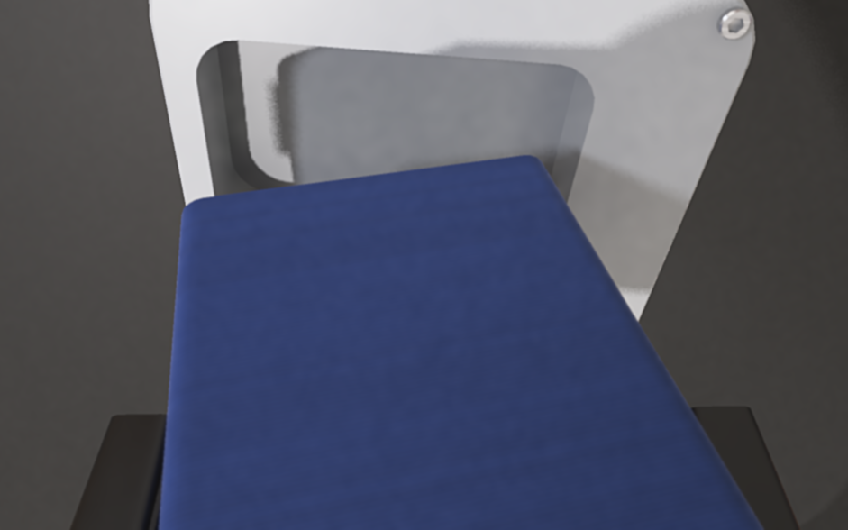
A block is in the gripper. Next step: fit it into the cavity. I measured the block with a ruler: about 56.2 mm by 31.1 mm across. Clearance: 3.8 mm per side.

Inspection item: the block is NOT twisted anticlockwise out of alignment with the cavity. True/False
False
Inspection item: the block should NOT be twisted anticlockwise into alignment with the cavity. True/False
True
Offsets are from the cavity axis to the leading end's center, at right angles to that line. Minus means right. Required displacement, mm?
-2.5 mm
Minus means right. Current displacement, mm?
2.5 mm
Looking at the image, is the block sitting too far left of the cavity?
Yes
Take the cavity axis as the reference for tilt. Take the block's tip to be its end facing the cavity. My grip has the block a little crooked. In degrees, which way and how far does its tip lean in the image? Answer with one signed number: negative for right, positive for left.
12°
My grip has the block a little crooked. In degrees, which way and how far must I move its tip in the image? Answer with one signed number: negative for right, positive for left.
-12°
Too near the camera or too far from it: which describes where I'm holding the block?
Too far from it.
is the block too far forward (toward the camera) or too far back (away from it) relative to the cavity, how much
too far back, 9.6 mm
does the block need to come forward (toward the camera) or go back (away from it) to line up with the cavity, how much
forward, 9.6 mm
